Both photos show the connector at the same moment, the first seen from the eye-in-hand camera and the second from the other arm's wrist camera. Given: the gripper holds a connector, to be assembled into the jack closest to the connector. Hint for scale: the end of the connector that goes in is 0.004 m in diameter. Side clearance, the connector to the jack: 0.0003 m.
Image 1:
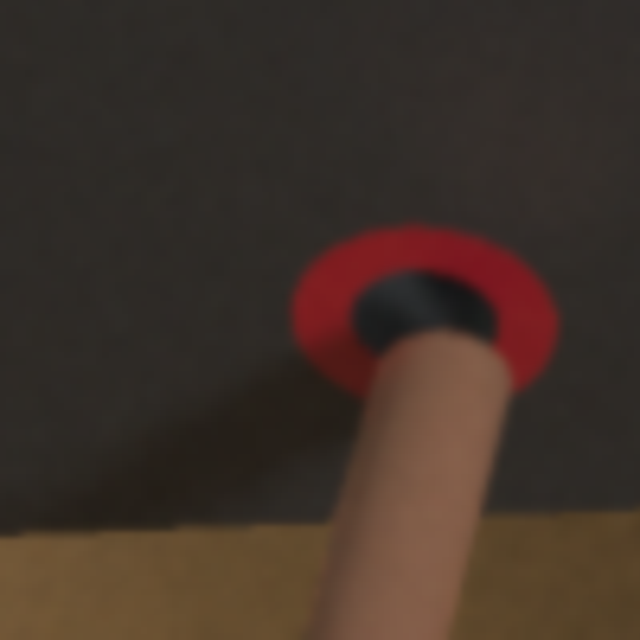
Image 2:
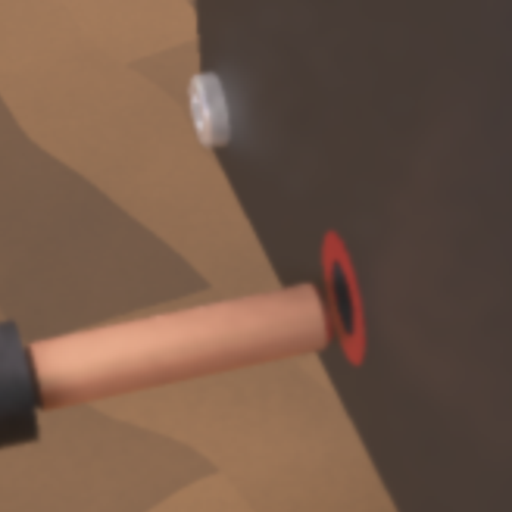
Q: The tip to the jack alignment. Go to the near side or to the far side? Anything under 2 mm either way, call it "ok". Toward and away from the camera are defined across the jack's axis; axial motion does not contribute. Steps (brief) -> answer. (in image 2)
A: Image 2: tip at [325, 314], jack at [343, 297]
Image 1: tip at [448, 361], jack at [425, 320]
Let g be the gap along the axis, d the offset away from image 2's camera, and s the offset downward in image 2
s ≈ 0.7 mm
In image 2 it looks 1.2 mm out along the axis: 0.98 g + 0.22 d = 1.2
In image 1 it looks 1.0 mm across the axis (right is positive): -0.58 d + 0.81 s = 1.0
Solving: g = 1.4 mm, d = -0.7 mm
=> ok
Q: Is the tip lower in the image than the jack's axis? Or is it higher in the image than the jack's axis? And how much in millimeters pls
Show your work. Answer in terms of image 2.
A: Tip at [325, 314], jack at [343, 297]
Gap along the axis ≈ 1.4 mm
Pushed straight in, it lands at [349, 309]
Its miss has a component of 12.4 px toward the bottom of the picture
Scale that way ≈ 17.02 px/mm
Offset = 12.4 / 17.02 = 0.7 mm
=> lower, 0.7 mm
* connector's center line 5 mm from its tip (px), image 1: [409, 507]
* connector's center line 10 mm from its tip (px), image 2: [160, 350]
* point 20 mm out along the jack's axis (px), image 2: [12, 365]
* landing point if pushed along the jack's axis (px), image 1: [459, 322]
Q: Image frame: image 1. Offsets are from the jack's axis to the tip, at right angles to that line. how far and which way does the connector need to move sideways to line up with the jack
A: 1.0 mm left
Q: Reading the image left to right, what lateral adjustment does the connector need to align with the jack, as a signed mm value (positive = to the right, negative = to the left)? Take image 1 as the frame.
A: -1.0 mm
